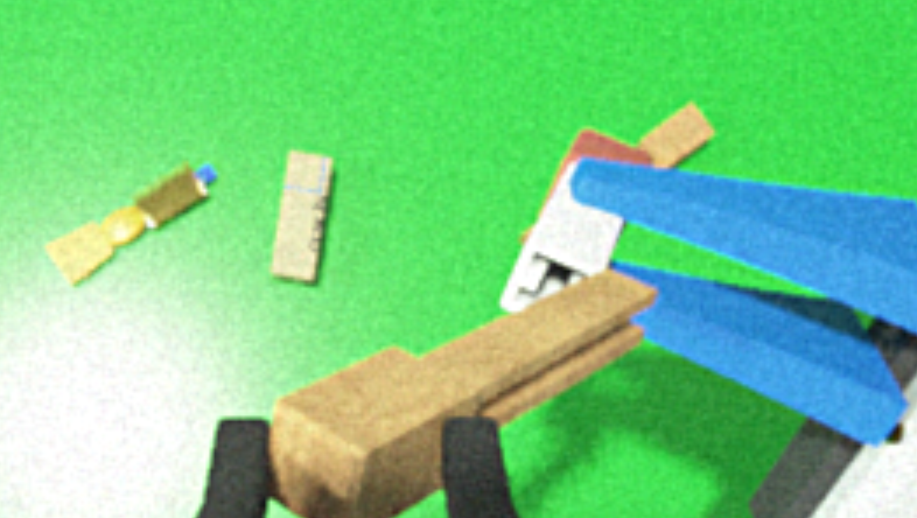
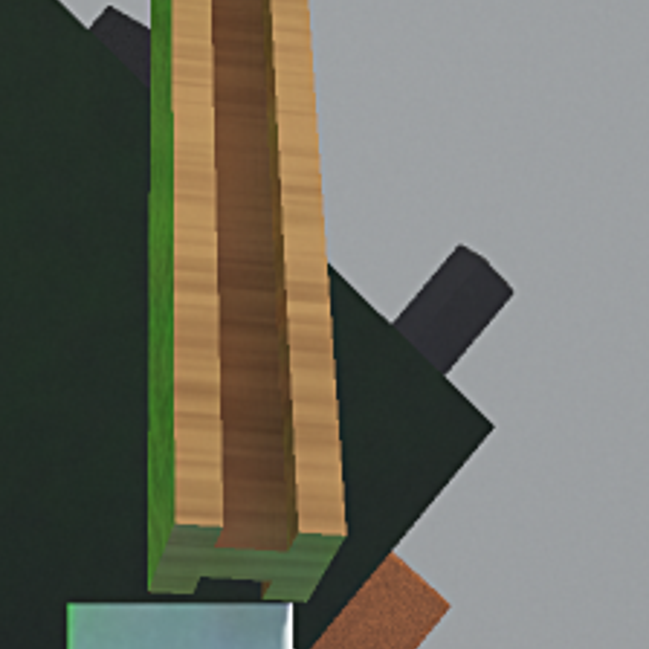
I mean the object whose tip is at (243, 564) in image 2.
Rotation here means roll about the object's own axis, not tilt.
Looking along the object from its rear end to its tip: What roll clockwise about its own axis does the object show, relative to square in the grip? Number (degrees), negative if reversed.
12

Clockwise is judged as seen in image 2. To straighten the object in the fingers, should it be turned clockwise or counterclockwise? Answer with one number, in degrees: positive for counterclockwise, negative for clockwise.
-12

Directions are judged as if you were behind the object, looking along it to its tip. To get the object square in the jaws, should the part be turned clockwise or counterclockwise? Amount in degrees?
counterclockwise, 12 degrees
